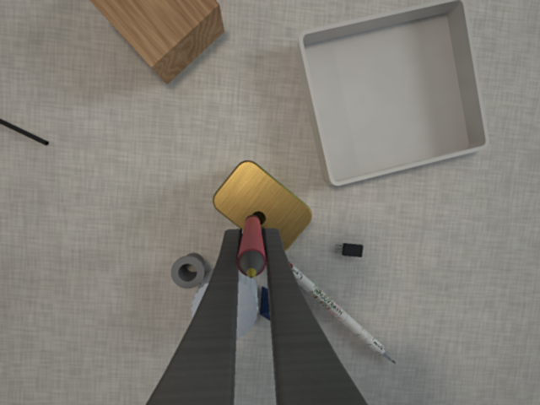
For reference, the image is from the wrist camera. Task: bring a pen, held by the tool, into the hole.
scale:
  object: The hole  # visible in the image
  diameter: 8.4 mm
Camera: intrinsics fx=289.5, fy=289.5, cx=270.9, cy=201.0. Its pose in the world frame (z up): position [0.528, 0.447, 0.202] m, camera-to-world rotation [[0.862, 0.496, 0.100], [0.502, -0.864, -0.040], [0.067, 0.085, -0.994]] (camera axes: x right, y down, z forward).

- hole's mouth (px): x=258, y=218
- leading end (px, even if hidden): x=252, y=221
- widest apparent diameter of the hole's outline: 14 px
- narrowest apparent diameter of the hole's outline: 14 px
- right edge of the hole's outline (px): x=265, y=218
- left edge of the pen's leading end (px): x=247, y=221
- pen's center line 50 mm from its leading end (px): x=252, y=239
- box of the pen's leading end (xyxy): [247, 216, 257, 226]
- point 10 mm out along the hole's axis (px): x=258, y=221
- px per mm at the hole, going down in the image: 1.7
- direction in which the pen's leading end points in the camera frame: [-0.06, -0.07, 1.00]
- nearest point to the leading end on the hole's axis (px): x=258, y=221
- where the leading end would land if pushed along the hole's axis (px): x=252, y=219
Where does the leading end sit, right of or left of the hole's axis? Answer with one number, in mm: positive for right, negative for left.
-3
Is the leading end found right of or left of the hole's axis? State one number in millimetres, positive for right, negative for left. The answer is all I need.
-3
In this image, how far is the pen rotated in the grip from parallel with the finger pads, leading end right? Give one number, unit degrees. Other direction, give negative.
0
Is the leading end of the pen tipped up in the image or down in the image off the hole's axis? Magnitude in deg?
down, 1 deg
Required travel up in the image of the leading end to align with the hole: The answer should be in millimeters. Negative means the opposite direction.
0
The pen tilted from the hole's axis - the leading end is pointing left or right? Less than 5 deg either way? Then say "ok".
ok
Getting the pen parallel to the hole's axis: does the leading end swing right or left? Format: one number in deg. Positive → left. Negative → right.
0
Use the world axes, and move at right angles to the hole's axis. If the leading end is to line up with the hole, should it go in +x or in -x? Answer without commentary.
+x
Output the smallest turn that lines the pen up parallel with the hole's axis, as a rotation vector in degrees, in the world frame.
[1, 1, 0]
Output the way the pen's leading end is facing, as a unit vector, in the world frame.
[0.01, -0.01, -1.00]
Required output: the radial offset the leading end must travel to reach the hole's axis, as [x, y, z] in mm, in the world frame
[2.9, 2.1, 0.0]
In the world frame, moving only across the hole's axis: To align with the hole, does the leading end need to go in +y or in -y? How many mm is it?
+y, 2 mm
